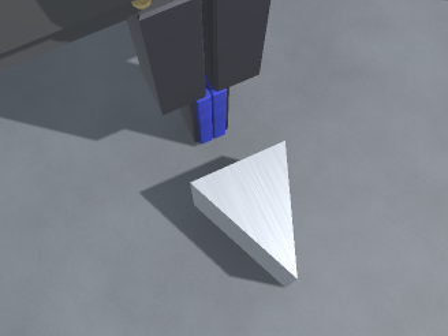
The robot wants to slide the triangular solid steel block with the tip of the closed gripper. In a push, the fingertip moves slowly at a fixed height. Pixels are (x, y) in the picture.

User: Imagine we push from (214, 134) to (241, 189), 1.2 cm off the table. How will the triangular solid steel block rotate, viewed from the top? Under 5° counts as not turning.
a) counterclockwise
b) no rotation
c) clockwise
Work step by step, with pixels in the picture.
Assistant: In the picture, it goes mostly down.
The center of mass is at (254, 210).
The push's line passes through the center of mass.
Pushing down, through the center of mass, slides it with almost no turn.
Answer: b
